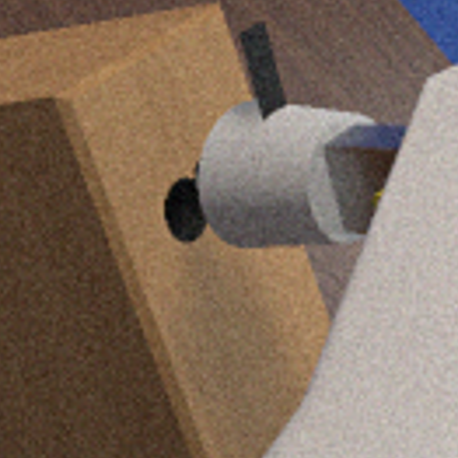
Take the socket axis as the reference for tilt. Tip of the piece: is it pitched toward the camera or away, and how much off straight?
Away, 5°
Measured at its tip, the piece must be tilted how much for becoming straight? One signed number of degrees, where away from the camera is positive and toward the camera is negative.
-5°
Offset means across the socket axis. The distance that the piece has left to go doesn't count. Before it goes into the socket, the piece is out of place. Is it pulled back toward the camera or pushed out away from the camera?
Pulled back
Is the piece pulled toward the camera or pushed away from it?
pulled
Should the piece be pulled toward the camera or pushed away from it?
pushed
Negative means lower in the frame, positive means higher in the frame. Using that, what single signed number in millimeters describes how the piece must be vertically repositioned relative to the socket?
-3.0 mm
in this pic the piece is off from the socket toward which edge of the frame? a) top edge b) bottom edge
a
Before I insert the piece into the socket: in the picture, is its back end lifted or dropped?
Dropped
